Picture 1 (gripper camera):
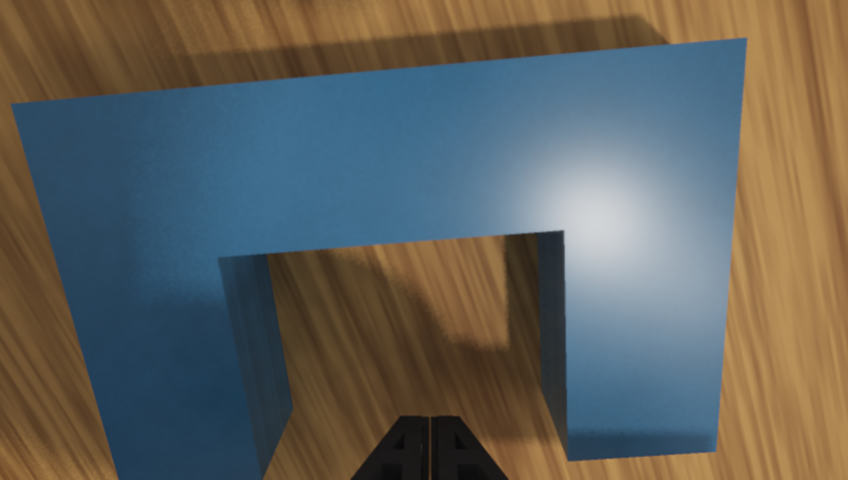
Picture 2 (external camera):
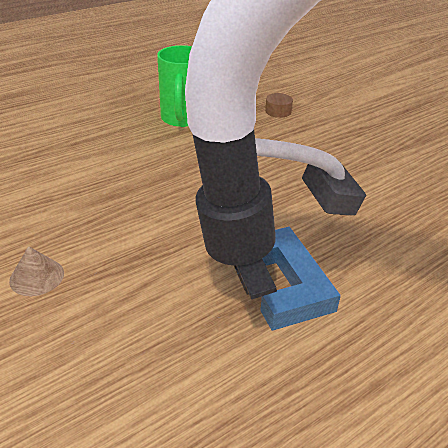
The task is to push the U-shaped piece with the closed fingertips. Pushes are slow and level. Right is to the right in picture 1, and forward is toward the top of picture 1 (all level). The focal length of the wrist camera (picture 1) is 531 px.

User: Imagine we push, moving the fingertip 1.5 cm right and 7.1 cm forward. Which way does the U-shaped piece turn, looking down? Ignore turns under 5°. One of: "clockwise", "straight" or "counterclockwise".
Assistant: counterclockwise

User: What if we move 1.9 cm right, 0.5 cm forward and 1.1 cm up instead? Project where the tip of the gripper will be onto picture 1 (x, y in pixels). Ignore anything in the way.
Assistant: [528, 441]

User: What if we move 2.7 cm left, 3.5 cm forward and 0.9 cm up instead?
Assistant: [278, 289]
